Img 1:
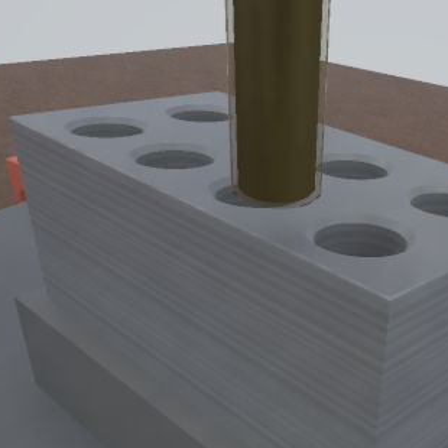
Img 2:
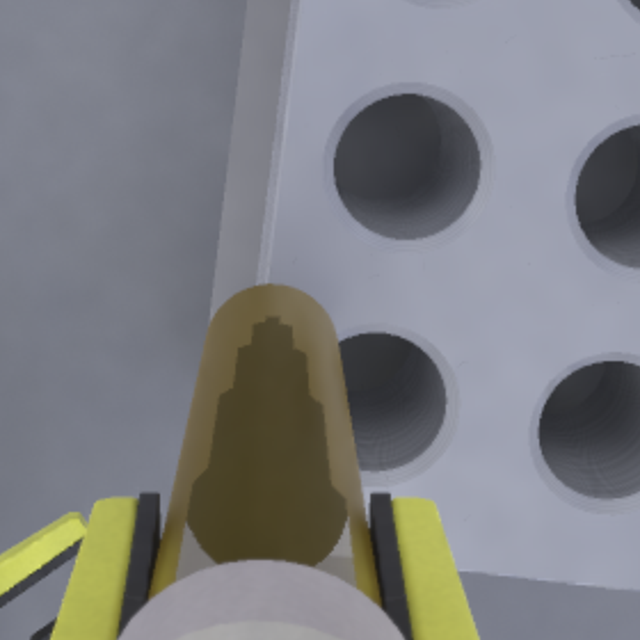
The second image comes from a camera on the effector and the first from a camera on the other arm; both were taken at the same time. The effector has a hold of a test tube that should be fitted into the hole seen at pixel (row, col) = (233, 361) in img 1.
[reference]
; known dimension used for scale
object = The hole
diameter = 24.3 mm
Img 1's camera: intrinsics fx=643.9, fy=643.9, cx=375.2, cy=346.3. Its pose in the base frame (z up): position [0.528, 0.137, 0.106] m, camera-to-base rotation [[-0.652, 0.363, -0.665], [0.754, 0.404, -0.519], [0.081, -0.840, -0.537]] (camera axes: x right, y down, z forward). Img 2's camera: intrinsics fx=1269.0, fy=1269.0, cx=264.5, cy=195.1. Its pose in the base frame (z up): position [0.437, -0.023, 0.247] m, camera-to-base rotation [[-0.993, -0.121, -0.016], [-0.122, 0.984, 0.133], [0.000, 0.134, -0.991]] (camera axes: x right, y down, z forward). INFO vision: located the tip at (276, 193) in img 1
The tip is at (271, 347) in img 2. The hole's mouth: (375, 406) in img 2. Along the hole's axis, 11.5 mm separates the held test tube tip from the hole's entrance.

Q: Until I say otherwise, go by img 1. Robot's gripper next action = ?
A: Shift the test tube 20.9 mm to the right and 6.0 mm further from the camera. Then guide it straight in.
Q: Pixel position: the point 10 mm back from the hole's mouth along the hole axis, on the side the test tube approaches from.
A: (364, 195)
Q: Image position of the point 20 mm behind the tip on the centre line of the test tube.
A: (277, 105)
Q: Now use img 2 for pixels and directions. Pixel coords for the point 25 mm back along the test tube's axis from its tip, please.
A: (270, 397)
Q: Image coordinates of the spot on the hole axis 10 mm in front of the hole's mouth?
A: (381, 424)
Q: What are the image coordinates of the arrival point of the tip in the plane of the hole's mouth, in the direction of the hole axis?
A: (271, 329)
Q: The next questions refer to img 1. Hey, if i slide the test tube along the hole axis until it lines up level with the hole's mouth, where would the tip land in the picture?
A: (276, 238)
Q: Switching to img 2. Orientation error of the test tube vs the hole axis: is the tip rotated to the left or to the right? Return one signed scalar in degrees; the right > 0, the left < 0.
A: 1
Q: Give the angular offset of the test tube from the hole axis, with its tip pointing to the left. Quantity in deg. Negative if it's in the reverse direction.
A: -1
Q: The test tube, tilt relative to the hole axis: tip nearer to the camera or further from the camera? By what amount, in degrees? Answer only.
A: 1° nearer
